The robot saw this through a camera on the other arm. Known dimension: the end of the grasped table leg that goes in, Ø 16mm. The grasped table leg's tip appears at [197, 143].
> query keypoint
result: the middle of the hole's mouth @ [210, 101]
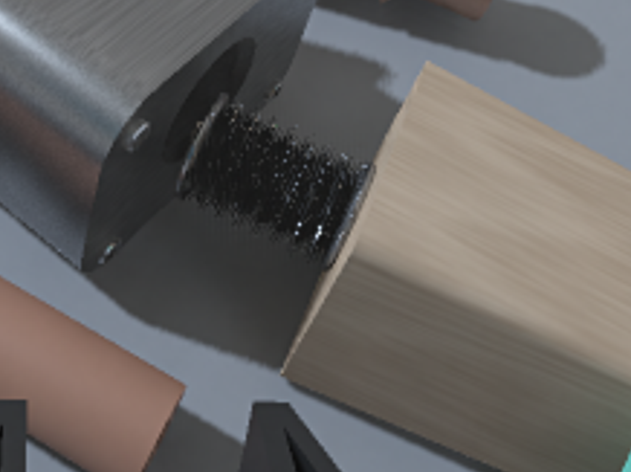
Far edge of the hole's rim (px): [222, 111]
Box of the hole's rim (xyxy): [170, 47, 248, 153]
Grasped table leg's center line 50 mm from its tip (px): [568, 322]
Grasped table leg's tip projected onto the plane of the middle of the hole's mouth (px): [186, 136]
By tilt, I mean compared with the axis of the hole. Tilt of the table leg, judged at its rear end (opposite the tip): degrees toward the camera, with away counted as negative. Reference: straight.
-9°
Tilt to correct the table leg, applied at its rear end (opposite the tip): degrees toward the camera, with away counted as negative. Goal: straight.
9°
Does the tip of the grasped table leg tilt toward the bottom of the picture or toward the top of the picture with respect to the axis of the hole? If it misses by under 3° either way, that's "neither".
Down
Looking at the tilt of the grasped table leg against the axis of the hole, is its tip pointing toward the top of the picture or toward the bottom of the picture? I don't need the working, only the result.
Down
